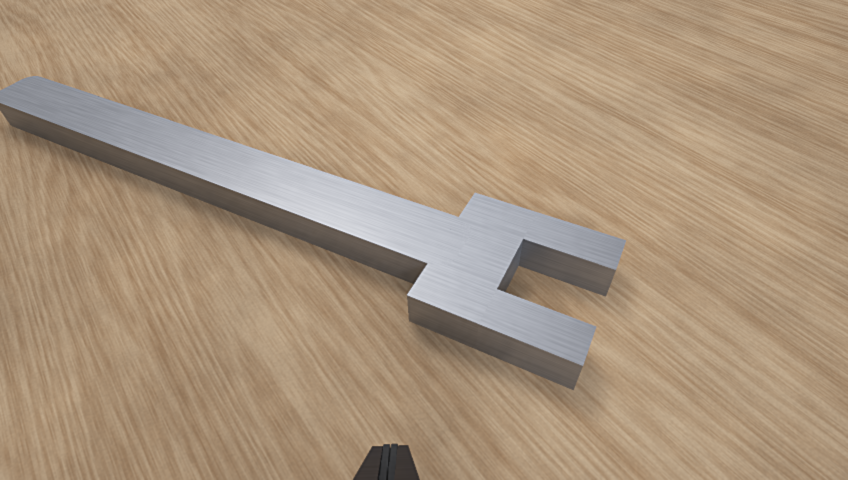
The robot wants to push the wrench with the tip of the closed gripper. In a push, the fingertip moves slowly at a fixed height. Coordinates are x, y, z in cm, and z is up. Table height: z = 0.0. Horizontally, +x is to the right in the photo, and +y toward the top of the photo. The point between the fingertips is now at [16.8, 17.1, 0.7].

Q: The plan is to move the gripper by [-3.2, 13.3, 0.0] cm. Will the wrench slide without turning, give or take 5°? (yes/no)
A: no

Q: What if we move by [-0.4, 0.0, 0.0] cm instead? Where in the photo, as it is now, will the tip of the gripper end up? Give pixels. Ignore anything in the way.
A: [374, 460]
